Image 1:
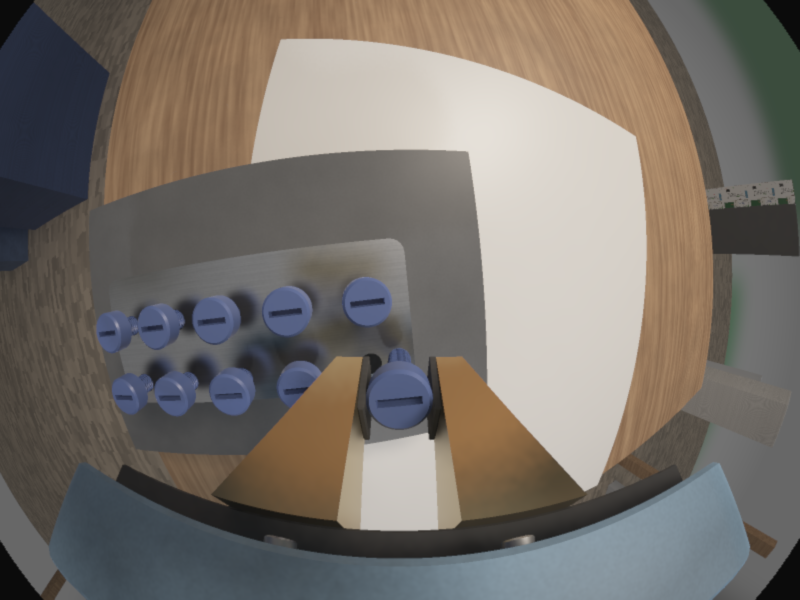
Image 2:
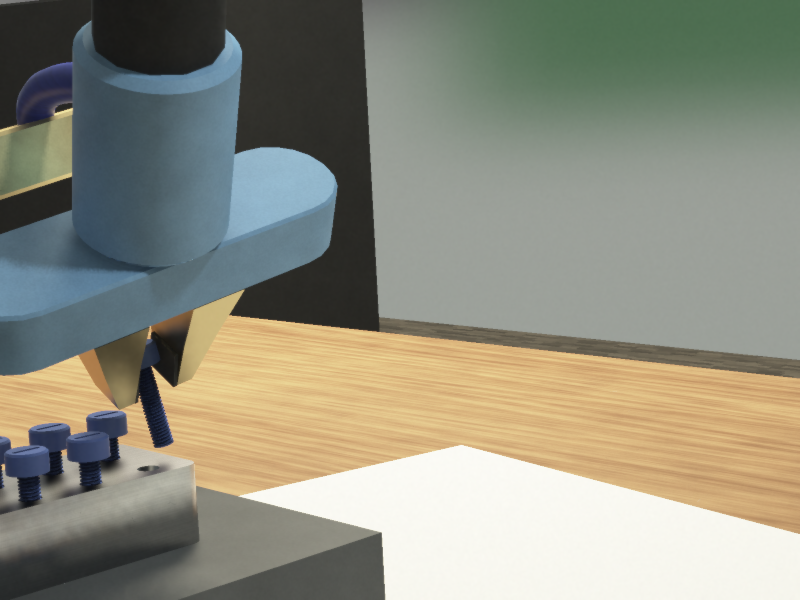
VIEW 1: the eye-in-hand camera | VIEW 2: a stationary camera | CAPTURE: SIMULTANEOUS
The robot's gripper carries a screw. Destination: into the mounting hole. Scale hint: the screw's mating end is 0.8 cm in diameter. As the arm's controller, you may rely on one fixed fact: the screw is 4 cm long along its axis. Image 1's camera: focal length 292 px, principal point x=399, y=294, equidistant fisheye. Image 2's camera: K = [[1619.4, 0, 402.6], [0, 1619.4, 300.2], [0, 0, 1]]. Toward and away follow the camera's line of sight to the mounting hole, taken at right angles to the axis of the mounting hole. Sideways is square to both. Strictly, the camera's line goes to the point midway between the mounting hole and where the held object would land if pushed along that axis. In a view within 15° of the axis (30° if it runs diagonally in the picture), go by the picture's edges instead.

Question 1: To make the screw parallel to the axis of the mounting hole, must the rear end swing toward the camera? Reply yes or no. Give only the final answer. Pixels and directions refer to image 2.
No
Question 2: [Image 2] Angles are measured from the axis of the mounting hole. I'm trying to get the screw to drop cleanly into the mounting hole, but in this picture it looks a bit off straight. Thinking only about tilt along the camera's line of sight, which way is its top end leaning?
Toward the camera
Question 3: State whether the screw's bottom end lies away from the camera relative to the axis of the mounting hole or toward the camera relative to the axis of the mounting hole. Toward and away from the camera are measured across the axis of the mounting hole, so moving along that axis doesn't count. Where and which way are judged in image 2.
Away
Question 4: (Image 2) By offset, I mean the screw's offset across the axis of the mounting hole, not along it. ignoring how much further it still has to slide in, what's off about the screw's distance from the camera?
it's too far
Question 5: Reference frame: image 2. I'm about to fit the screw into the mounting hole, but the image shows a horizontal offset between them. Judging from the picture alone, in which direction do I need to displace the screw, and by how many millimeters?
Left, 6.4 mm.
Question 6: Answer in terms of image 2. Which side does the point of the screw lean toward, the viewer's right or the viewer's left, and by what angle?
The viewer's right, 12°
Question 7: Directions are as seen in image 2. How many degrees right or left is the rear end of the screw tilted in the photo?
12° left.
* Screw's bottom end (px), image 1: x=399, y=358
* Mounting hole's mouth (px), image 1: x=371, y=363
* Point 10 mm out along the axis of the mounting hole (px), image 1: x=374, y=372
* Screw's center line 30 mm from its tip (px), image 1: x=399, y=387
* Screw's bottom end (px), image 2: x=163, y=444
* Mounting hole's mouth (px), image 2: x=148, y=468
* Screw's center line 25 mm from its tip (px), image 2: x=145, y=382
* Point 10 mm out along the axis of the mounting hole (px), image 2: x=146, y=442
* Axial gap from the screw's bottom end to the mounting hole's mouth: 6.8 mm
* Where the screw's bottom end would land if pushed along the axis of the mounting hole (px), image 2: x=165, y=461
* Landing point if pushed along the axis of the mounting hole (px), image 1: x=395, y=353
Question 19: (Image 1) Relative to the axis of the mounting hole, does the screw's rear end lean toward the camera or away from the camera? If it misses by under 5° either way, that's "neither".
Toward
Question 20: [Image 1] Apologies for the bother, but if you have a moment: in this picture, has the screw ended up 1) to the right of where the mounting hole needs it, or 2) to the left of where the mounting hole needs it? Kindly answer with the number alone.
1
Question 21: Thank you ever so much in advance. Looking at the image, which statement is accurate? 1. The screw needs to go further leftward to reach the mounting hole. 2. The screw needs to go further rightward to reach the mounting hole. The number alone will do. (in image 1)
1
